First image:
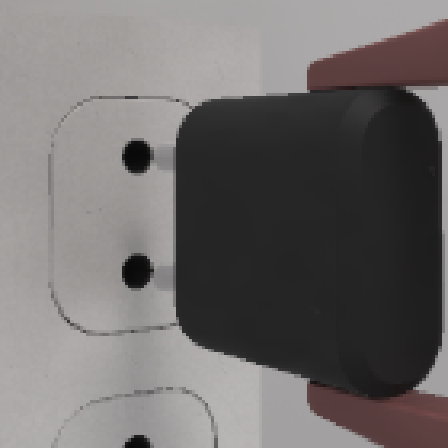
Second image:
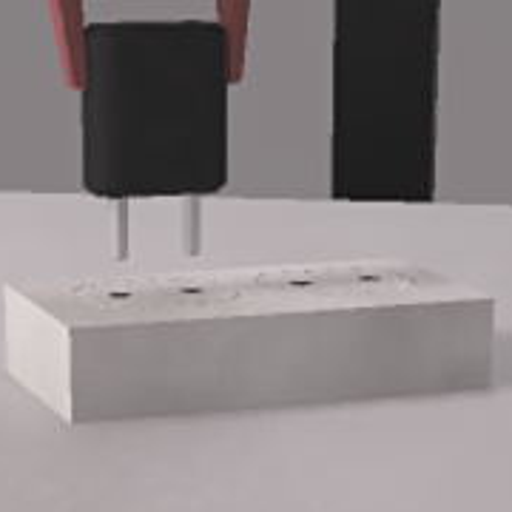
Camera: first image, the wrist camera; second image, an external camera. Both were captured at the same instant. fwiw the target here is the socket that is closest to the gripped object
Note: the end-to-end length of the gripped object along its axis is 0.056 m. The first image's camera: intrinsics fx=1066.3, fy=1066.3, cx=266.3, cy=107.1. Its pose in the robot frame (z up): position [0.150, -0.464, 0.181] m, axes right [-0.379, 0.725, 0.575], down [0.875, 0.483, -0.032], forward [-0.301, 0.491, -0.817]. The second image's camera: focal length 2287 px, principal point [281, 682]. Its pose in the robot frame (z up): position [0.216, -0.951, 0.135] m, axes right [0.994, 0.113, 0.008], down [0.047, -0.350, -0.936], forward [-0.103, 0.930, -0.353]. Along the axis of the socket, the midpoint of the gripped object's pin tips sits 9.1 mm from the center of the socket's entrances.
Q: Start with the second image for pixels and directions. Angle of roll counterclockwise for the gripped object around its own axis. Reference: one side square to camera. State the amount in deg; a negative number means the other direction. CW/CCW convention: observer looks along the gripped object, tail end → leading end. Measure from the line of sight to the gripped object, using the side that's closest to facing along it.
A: 18
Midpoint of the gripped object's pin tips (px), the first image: [163, 216]
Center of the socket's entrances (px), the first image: [137, 213]
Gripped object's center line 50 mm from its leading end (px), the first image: [367, 238]
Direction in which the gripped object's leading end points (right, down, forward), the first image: [-0.57, 0.03, 0.82]
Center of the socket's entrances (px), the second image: [156, 292]
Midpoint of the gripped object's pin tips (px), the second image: [156, 256]
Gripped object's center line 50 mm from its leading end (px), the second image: [154, 50]
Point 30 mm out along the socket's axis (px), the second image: [154, 171]
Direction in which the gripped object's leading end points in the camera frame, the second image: [-0.01, 0.93, 0.36]
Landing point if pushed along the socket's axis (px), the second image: [156, 292]
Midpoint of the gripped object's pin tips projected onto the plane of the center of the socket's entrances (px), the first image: [135, 213]
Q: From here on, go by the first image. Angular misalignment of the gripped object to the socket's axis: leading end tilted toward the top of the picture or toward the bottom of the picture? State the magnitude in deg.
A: 0°
